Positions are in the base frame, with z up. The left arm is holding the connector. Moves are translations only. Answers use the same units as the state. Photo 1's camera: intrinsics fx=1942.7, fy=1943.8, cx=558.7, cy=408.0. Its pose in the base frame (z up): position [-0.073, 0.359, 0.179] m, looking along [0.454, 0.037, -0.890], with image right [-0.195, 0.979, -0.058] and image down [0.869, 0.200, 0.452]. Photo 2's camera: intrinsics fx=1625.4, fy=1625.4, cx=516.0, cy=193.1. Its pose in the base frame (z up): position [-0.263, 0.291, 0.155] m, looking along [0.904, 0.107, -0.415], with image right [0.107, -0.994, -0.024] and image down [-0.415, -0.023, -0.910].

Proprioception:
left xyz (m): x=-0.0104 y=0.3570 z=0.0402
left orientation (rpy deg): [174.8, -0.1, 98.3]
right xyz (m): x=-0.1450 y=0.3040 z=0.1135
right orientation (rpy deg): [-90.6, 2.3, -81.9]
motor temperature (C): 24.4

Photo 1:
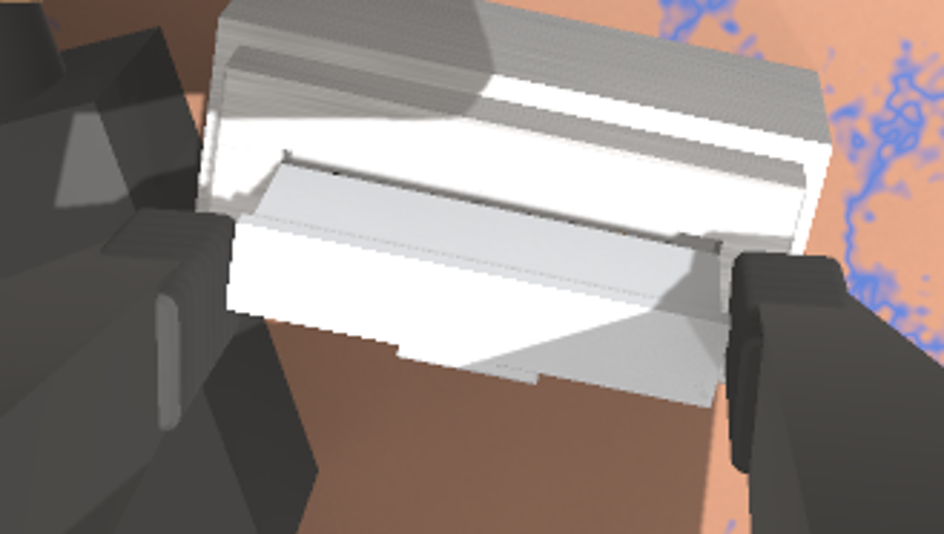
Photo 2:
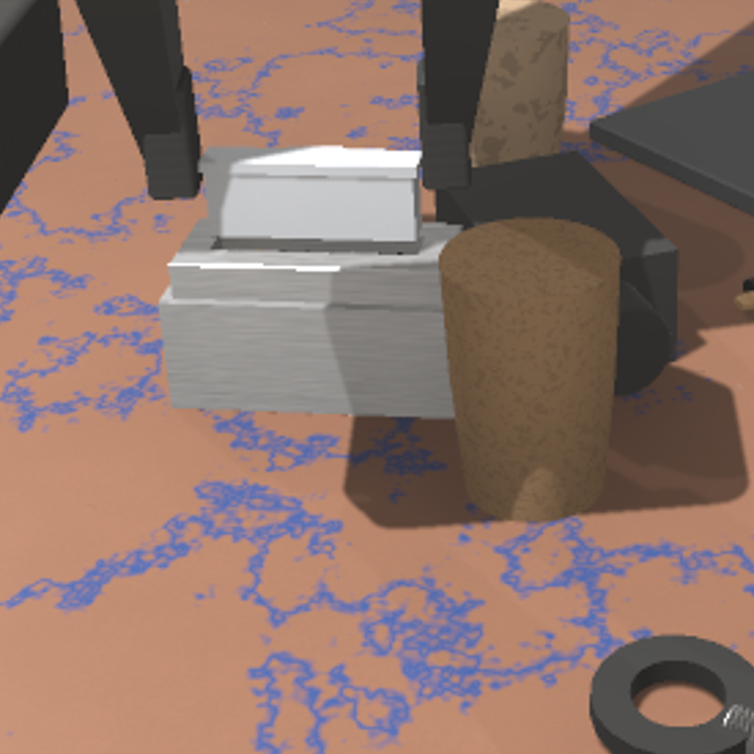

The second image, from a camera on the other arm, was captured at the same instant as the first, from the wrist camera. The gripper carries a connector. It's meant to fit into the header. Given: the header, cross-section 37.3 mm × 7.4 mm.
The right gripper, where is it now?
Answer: x=-0.1450 y=0.3040 z=0.1135
